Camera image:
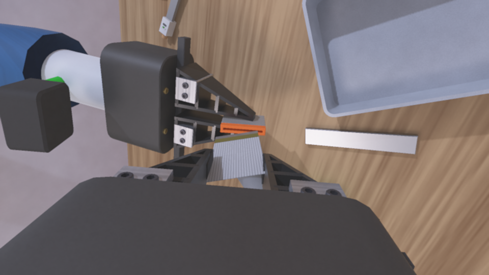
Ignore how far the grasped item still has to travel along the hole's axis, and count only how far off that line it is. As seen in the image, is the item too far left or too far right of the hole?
Too far left
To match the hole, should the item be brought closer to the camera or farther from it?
Farther
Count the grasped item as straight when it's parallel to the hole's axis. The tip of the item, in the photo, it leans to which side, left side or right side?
left
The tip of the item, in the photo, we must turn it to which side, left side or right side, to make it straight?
right
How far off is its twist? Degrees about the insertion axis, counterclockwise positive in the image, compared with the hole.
+13
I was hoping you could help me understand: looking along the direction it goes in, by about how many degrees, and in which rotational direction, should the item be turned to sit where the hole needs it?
13° clockwise
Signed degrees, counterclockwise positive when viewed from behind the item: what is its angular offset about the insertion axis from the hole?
+13
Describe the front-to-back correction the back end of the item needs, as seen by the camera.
Leaning away from the camera
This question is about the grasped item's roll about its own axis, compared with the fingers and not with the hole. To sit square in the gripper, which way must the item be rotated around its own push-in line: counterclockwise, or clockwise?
It must be rotated clockwise, by 13 degrees.
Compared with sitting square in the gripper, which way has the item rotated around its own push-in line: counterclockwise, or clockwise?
It has rotated counterclockwise, by 13 degrees.
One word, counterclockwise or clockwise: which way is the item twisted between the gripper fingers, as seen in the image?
counterclockwise
